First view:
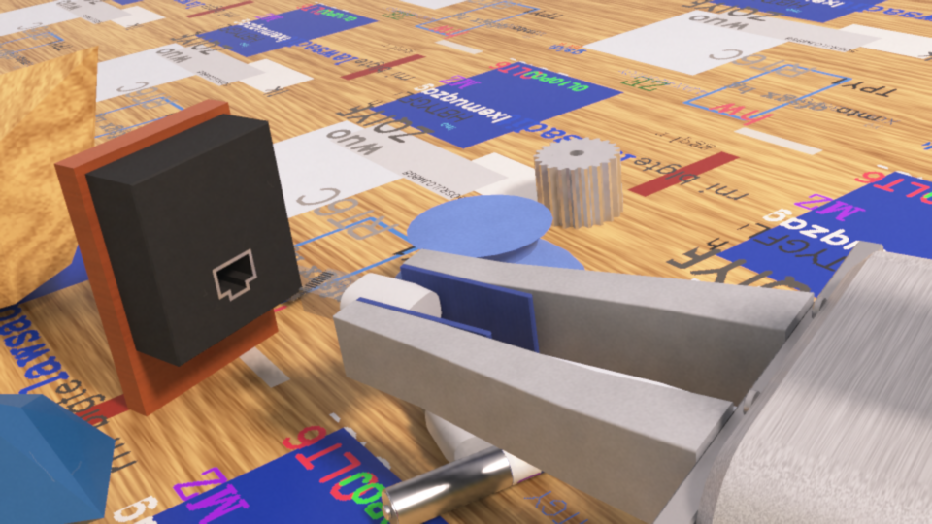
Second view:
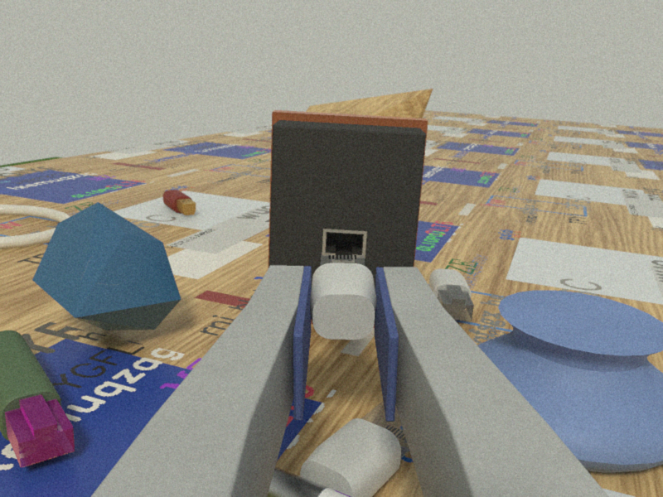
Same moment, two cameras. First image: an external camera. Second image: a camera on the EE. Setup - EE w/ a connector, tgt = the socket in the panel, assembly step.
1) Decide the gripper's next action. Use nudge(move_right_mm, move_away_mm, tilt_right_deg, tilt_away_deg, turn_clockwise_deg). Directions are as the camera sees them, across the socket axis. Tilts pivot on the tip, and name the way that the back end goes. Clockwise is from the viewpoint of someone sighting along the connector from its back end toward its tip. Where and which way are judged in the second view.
nudge(0.3, 2.8, -1, 0, 2)
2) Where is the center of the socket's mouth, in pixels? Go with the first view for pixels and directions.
[235, 273]
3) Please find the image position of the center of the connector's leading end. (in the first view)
[315, 289]
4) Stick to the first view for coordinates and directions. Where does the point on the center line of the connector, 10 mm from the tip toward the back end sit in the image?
[344, 297]
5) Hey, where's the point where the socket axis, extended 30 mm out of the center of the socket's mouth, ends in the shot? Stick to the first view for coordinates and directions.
[312, 296]
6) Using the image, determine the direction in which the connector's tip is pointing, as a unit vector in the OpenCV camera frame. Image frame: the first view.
[-0.81, -0.18, 0.56]
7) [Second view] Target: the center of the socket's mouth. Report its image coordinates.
[344, 243]
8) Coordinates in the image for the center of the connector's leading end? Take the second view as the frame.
[342, 266]
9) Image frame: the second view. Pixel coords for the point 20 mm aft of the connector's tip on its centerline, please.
[342, 292]
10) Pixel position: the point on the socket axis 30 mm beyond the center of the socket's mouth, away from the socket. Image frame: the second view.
[343, 273]
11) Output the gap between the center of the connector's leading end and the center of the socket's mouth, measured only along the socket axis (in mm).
32.2 mm
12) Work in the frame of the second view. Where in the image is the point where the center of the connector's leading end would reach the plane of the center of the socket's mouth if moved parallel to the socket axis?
[343, 235]
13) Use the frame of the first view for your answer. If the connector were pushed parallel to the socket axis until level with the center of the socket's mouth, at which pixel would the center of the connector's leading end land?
[231, 265]
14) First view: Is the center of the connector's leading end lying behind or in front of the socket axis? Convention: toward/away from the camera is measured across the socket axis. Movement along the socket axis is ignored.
in front
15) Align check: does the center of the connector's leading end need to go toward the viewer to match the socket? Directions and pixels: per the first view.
no
